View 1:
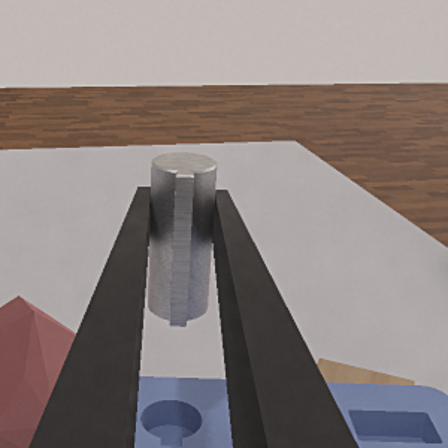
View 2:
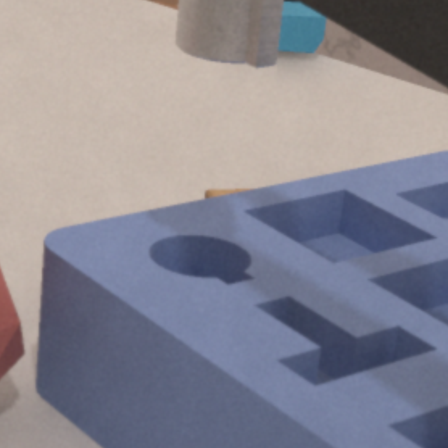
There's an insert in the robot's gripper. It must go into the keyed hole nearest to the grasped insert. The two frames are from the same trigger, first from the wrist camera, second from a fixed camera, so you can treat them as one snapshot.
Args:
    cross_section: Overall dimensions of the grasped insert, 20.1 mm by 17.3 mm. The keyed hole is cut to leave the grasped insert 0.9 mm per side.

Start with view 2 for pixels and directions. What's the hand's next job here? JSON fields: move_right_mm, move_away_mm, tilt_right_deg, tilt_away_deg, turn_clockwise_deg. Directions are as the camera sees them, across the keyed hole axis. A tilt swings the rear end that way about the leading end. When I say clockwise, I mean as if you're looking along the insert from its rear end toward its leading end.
{"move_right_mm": -0.5, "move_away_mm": 0.1, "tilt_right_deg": 0, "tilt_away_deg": 0, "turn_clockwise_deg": 0}
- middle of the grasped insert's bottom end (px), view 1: (177,306)
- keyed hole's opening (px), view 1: (171,418)
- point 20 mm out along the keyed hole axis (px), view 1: (173,364)
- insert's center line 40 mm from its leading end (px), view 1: (183,173)
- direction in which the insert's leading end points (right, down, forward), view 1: [-0.04, 0.92, 0.38]
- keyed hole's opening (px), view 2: (200,255)
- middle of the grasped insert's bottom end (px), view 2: (224,48)
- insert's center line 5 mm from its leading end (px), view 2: (227,21)
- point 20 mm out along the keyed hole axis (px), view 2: (210,154)
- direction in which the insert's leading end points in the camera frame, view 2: [-0.09, 0.91, 0.40]
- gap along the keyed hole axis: 39.7 mm
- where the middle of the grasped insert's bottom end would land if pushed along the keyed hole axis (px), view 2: (203,256)
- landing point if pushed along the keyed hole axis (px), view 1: (172,419)
